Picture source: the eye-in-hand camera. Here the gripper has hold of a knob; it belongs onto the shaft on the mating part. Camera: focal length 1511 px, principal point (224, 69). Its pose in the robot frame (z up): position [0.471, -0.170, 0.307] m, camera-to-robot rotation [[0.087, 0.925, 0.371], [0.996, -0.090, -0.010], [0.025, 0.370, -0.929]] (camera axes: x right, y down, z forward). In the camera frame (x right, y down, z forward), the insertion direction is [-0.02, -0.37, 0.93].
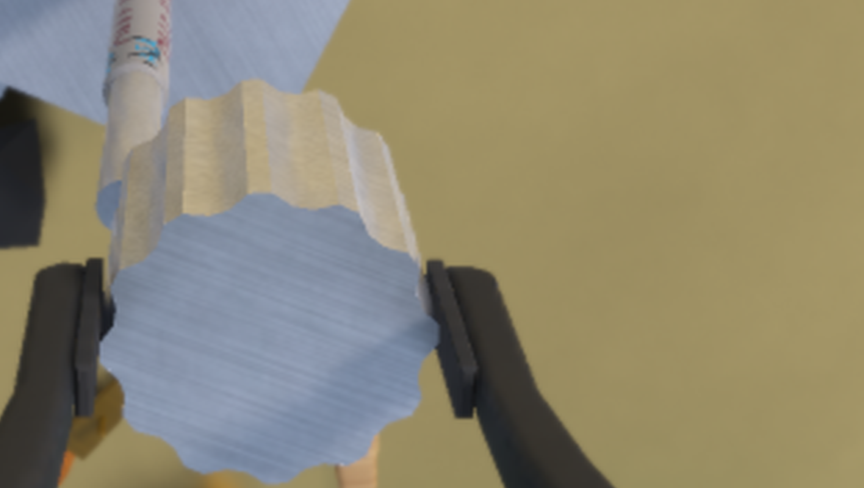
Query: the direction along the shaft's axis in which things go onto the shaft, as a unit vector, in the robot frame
[0.00, 0.00, -1.00]
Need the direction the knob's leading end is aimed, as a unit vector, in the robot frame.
[-0.01, 0.01, -1.00]
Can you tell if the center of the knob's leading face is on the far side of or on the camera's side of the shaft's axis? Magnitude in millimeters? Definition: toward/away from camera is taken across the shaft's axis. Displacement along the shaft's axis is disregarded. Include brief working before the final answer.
Leading end at (259, 213), shaft at (127, 207)
Gap along the axis ≈ 14.7 mm
Pushed straight on, it lands at (252, 144)
Its miss has a component of 61.1 px towards the camera
Scale that way ≈ 9.09 px/mm
Offset = 61.1 / 9.09 = 6.7 mm
Answer: 6.7 mm to the camera's side
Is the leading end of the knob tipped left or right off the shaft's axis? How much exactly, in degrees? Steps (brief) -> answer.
Leading end at (259, 213)
20 mm back along its center line: (267, 334)
If it were straight, that would be at (270, 331)
The difference has a component of 2.9 px left
At about 12.91 px/mm, that's 2.9 / 12.91 = 0.2 mm
Its tail end leans asin(0.2 / 20) = 1° that way, so its leading end points right
Answer: 1° right
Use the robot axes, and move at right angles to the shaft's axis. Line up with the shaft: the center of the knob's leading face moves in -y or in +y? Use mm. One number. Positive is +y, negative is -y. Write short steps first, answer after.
Move right ≈ -12.5 mm, along [0.09, 1.00, 0.00]
Move away from the camera ≈ 6.7 mm, along [1.00, -0.09, 0.00]
y: -12.5 × 1.0 + 6.7 × -0.09 = -13.1 mm
Answer: -13.1
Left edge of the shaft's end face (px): (96, 207)
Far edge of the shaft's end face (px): (127, 234)
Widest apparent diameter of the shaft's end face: 62 px
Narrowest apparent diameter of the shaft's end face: 55 px
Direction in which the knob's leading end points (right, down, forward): [-0.01, -0.38, 0.92]
